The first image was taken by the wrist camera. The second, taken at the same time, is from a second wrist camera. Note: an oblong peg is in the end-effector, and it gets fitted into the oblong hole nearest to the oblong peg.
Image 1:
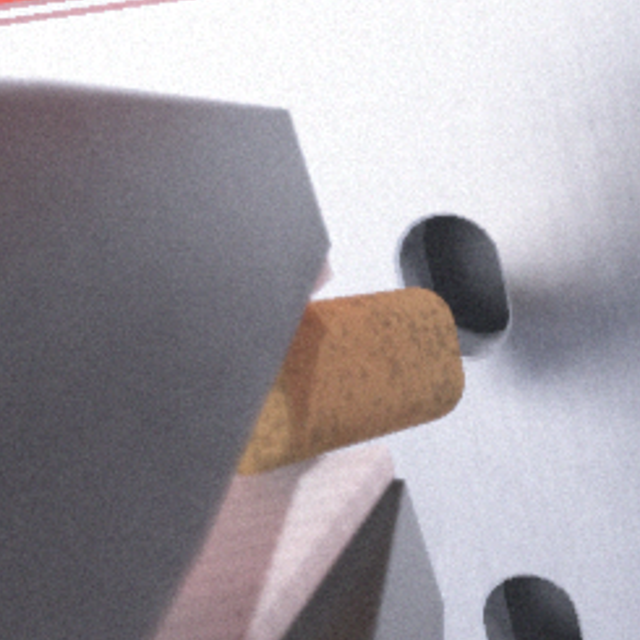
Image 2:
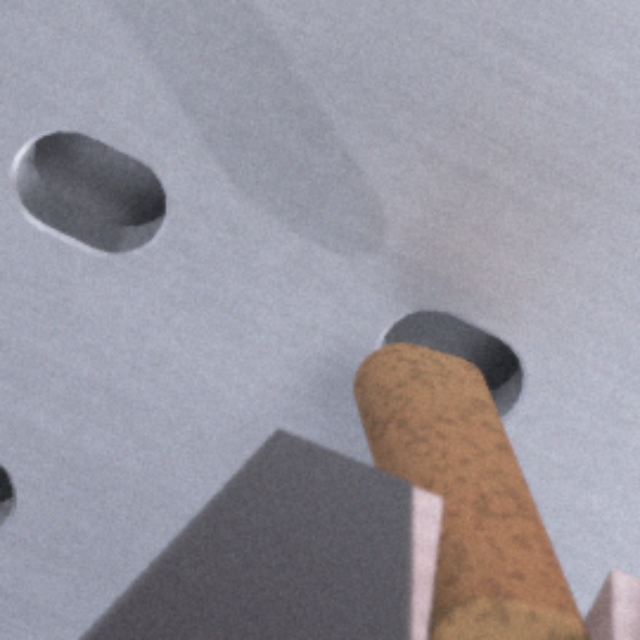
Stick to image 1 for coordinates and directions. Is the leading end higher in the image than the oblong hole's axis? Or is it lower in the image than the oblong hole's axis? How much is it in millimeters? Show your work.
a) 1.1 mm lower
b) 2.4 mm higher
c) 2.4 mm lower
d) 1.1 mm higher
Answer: Leading end at [420, 354], oblong hole at [453, 288]
Gap along the axis ≈ 6.0 mm
Pushed straight in, it lands at [450, 323]
Its miss has a component of 35.9 px toward the bottom of the picture
Scale that way ≈ 14.89 px/mm
Offset = 35.9 / 14.89 = 2.4 mm
Final answer: c

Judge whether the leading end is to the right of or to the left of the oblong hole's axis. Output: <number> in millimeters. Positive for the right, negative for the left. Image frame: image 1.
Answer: -0.4

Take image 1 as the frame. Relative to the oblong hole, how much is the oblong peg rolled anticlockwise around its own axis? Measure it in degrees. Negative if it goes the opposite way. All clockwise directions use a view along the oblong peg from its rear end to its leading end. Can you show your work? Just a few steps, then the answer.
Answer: Across its leading end, its midline runs from [407, 288] to [433, 420]
Matched to the oblong hole, that would run from [411, 288] to [429, 420]
So it's rolled about 4° anticlockwise
Final answer: +4

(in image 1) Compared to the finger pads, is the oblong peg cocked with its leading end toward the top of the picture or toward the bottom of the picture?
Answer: down

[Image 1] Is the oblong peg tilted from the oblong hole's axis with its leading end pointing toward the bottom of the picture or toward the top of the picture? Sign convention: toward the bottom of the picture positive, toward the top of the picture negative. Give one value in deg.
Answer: +15

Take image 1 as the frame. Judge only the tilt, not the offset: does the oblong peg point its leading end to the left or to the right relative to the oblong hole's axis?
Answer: right
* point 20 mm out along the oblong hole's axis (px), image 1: [341, 396]
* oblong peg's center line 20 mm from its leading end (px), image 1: [279, 384]
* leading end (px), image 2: [419, 386]
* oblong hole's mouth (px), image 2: [451, 370]
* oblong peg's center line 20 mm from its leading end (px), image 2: [491, 591]
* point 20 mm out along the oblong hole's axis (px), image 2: [440, 528]
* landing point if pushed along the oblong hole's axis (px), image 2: [423, 345]
